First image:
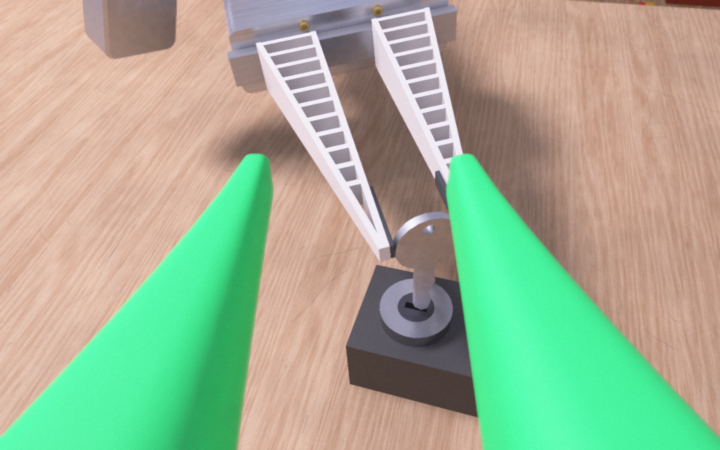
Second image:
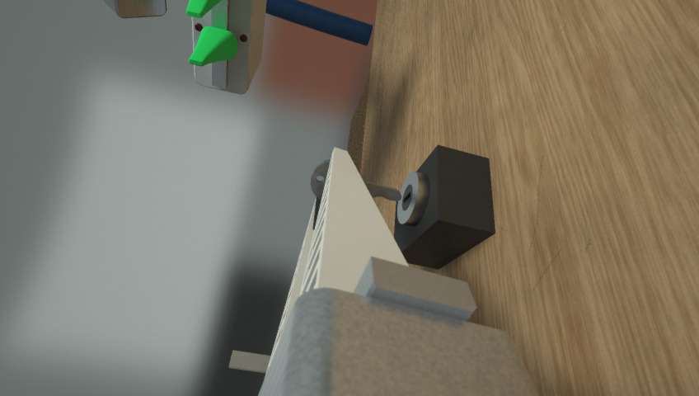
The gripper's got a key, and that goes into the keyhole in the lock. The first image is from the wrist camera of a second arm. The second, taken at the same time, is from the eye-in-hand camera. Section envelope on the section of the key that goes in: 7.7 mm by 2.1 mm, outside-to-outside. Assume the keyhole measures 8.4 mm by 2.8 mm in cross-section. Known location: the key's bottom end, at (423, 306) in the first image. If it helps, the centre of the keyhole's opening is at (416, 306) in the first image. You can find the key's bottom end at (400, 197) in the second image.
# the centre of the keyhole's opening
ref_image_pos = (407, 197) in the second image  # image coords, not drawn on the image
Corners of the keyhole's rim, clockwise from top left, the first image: (405, 301), (427, 306), (426, 312), (404, 307)
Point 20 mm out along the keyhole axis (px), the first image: (417, 272)
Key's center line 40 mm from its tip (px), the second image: (323, 179)
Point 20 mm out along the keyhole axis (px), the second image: (369, 188)
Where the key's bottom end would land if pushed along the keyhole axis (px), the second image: (405, 198)
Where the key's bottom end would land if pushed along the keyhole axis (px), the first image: (423, 310)
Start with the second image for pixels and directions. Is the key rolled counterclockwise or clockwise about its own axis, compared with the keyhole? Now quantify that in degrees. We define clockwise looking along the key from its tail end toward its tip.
Counterclockwise, 35 degrees
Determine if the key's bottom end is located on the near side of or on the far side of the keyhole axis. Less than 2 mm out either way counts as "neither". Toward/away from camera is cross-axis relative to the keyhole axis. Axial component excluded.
Far side
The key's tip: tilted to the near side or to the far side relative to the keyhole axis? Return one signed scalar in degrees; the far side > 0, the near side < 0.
0
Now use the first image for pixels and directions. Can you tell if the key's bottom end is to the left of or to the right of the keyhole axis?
Right
